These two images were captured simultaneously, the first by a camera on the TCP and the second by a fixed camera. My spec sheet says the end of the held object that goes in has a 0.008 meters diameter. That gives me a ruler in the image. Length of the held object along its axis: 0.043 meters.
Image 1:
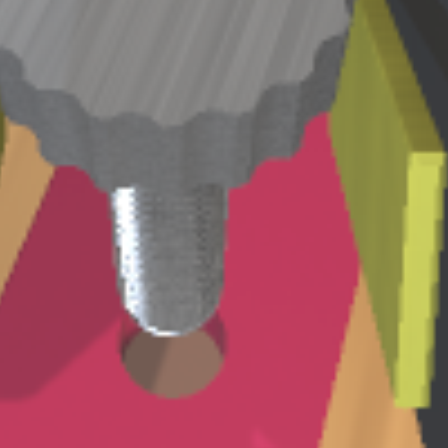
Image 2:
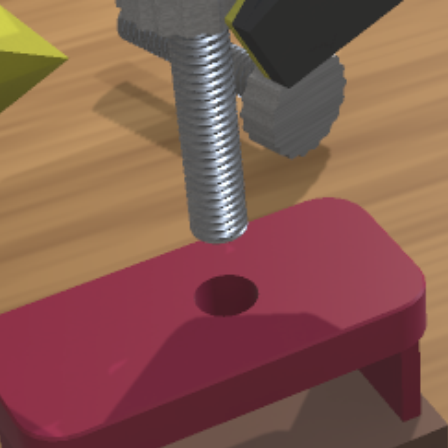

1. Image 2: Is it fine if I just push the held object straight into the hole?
Yes. It's lined up and straight, so guide it straight in.
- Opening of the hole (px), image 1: (172, 340)
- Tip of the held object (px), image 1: (170, 285)
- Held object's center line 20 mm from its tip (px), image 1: (167, 162)
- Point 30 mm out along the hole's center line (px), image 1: (169, 175)
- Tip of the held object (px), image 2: (219, 227)
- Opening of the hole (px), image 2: (226, 295)
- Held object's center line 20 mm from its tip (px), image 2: (205, 100)
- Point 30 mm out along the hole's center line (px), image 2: (206, 112)
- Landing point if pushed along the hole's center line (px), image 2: (226, 295)
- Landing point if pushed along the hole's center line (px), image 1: (171, 340)
